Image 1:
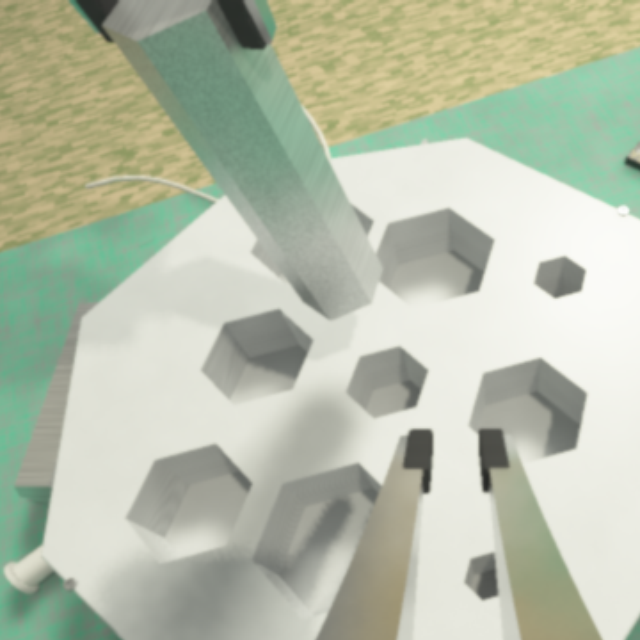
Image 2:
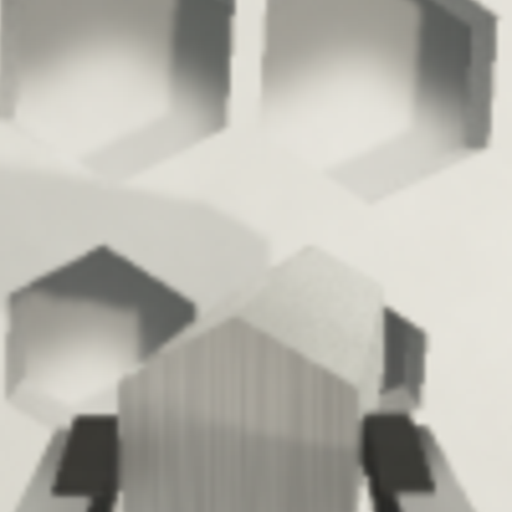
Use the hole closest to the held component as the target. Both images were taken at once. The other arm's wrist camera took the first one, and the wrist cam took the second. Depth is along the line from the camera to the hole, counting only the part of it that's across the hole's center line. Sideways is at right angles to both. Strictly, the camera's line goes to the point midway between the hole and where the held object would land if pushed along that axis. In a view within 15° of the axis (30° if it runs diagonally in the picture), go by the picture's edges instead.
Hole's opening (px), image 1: [387, 381]
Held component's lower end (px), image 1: [342, 285]
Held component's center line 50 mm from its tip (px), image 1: [282, 185]
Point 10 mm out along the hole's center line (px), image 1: [383, 369]
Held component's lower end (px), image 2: [312, 326]
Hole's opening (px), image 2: [358, 367]
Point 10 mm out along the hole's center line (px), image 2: [362, 374]
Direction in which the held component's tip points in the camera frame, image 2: [0.13, -0.21, 0.97]
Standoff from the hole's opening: 43.6 mm
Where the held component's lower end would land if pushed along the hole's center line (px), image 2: [300, 299]
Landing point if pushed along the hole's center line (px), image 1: [365, 345]
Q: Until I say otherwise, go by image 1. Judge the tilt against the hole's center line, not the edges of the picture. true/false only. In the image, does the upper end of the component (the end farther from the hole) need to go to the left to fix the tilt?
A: false
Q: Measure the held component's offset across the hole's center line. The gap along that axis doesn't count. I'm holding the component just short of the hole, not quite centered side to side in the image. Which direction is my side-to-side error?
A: Leftward.
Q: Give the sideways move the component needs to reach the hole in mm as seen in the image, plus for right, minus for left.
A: +3.4 mm
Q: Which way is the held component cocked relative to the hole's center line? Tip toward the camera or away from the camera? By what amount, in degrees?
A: Toward, 4.9°
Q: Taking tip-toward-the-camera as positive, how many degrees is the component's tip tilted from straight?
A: 4.9 degrees
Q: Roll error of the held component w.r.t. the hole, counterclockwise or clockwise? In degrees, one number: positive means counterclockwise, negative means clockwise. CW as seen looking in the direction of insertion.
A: 3.7
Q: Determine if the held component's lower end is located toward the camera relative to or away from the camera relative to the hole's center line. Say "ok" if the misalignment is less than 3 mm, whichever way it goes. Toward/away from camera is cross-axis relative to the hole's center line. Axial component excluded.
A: Away
